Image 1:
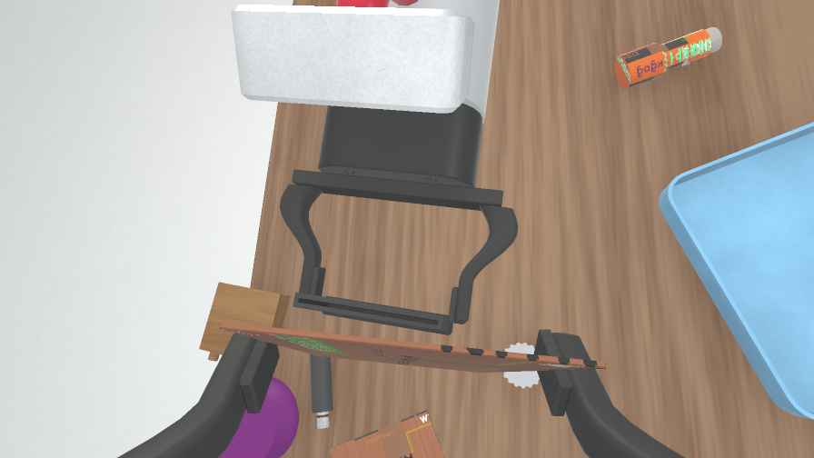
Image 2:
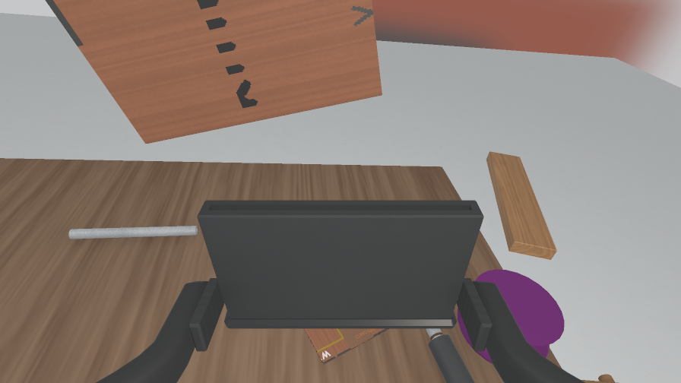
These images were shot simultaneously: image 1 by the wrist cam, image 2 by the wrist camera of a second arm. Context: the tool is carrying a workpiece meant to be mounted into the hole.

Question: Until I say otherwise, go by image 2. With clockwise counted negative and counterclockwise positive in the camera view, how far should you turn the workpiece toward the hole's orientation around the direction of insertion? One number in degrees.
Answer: -4°

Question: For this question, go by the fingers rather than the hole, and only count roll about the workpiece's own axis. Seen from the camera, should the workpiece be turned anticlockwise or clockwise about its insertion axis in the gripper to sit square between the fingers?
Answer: Anticlockwise

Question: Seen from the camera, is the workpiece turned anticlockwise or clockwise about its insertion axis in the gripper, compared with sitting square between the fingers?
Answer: Clockwise

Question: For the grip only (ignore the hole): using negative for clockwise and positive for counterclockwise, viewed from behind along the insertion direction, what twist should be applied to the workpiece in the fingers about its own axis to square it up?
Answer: 5°

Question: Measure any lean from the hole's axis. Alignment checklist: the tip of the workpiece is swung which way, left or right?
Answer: right

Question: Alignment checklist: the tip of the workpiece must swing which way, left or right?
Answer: left

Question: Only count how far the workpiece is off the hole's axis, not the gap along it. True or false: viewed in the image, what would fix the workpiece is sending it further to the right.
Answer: True

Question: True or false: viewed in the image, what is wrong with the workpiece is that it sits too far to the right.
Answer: False

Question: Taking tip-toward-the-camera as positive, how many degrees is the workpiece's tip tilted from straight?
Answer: -6 degrees

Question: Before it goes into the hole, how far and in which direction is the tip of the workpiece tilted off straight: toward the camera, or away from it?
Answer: 6° away from the camera

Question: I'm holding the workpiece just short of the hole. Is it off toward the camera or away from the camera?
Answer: It's off away from the camera.

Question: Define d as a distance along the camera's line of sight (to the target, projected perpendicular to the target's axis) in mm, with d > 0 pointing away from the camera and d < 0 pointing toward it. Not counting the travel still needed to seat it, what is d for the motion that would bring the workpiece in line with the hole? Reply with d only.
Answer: -17.2
